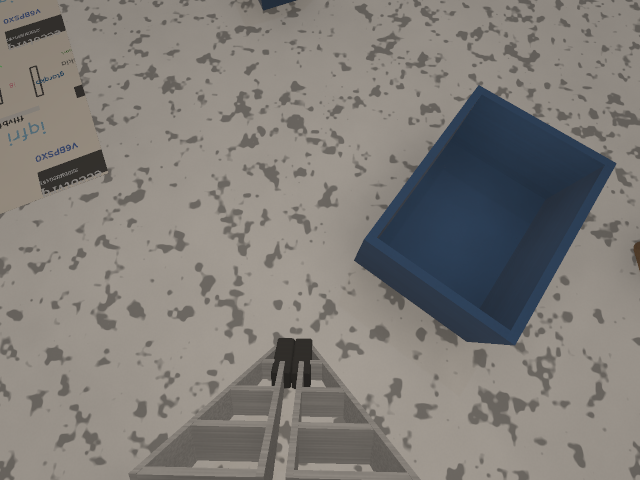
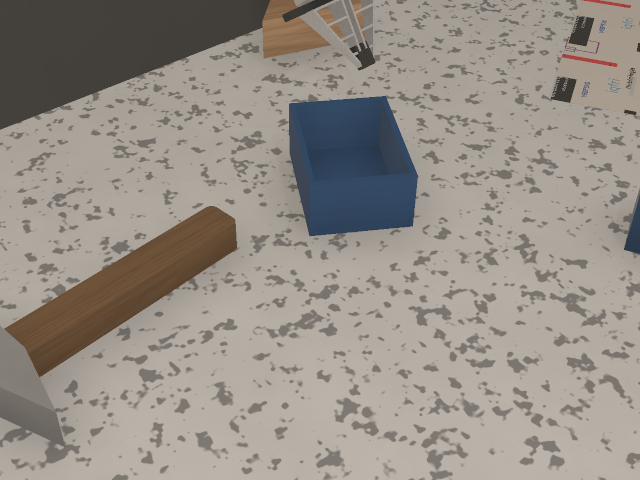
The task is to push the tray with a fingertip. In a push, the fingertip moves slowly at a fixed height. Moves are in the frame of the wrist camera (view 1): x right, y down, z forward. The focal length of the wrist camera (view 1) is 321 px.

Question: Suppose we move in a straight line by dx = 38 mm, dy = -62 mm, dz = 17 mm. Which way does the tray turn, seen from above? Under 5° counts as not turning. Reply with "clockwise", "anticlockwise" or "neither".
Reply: clockwise

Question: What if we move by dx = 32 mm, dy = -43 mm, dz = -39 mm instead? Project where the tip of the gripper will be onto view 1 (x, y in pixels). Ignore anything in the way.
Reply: (397, 241)

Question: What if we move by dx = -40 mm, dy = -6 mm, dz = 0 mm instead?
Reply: (197, 330)
